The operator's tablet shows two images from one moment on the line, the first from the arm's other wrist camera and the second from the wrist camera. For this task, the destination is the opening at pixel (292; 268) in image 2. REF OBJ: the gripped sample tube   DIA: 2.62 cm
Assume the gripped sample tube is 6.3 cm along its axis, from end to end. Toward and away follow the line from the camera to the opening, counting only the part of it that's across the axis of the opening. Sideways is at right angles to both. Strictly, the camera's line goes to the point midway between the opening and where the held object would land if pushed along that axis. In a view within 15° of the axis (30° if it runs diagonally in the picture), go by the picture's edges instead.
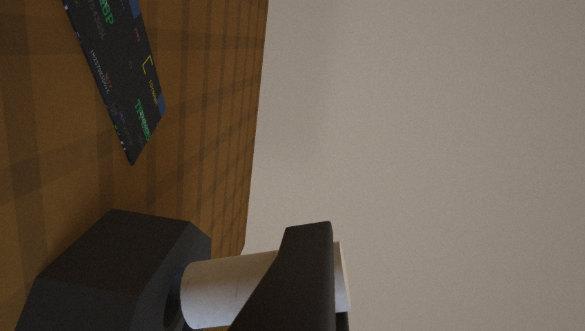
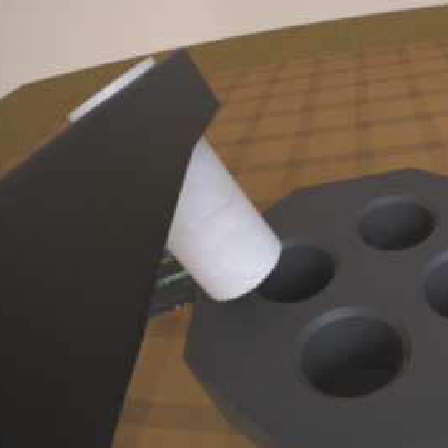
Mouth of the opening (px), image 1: (178, 297)
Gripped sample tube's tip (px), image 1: (193, 294)
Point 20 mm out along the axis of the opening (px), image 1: (221, 305)
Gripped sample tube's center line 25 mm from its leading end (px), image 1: (251, 287)
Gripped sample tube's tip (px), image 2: (245, 268)
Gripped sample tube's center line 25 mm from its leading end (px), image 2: (192, 204)
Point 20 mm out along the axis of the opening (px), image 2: (276, 218)
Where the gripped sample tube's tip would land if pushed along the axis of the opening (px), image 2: (254, 291)
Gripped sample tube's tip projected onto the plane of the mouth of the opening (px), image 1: (169, 290)

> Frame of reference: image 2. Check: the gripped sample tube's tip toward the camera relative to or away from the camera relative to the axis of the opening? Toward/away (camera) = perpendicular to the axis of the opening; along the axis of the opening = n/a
Toward

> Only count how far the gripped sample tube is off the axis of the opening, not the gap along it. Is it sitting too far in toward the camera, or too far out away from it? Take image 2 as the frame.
Too far in toward the camera

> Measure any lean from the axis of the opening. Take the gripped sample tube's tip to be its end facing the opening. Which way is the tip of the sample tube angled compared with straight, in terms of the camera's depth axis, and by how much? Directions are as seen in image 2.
Toward the camera, 9°

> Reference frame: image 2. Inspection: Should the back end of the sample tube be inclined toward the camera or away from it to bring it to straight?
The back end should be inclined 9° toward the camera.

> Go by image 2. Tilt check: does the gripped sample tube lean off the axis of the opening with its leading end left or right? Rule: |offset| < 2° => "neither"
Right

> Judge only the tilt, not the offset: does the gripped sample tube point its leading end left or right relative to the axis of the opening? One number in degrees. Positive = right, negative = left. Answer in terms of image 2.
+17
